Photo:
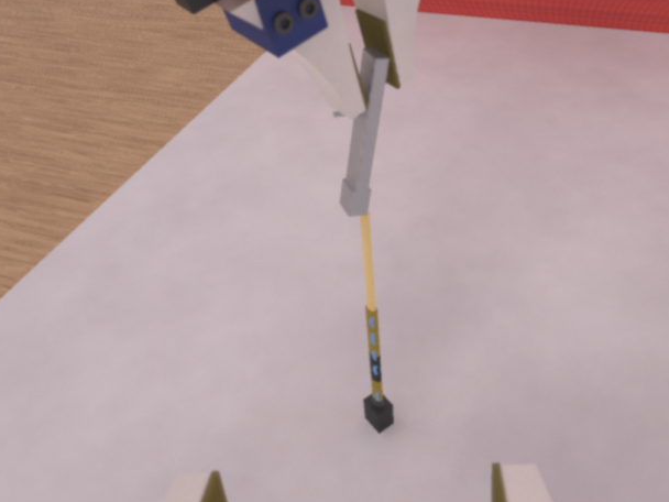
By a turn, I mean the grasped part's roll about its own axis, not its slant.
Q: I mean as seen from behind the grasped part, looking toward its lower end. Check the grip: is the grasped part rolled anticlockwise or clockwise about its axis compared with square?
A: clockwise
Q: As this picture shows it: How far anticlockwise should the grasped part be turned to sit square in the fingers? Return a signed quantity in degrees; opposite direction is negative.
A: 15
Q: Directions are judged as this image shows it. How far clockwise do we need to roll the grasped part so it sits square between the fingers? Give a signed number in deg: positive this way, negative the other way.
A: -15
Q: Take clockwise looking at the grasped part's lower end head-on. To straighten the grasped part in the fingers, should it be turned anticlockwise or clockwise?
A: clockwise
